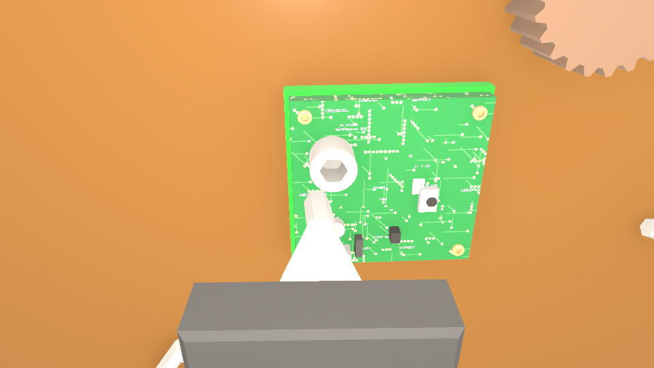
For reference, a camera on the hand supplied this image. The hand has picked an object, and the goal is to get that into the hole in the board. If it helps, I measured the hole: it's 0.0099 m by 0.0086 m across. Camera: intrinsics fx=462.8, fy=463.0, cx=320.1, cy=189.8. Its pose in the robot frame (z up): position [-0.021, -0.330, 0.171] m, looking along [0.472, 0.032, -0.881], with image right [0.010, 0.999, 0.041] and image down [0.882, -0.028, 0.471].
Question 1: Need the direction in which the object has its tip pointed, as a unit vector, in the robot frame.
[0.10, -0.04, -0.99]

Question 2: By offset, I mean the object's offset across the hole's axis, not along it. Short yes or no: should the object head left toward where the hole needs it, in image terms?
No

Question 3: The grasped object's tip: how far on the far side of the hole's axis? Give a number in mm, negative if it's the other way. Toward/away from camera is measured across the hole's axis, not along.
10

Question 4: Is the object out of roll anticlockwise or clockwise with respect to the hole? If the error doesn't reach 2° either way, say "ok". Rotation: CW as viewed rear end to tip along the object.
ok

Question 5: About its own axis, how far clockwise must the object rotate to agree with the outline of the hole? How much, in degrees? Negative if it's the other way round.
0

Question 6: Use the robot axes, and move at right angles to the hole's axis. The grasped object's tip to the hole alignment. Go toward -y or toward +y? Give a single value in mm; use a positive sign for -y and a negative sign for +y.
-6

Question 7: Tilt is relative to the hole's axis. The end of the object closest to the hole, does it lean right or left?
It leans left.

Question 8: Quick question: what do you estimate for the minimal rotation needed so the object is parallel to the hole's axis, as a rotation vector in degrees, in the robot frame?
[3, 6, 0]

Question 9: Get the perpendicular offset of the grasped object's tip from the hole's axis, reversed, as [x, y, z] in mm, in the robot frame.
[-10.8, 6.2, 0.0]

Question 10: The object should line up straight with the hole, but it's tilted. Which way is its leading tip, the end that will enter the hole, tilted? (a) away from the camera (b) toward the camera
a

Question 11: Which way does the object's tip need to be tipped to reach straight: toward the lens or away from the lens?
Toward the lens, by 5°.
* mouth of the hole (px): [333, 171]
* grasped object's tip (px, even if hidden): [316, 200]
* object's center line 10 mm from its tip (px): [318, 212]
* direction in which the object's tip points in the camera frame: [-0.08, -0.38, 0.92]
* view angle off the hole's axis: 26°
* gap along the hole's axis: 2 mm
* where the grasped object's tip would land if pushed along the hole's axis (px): [316, 198]
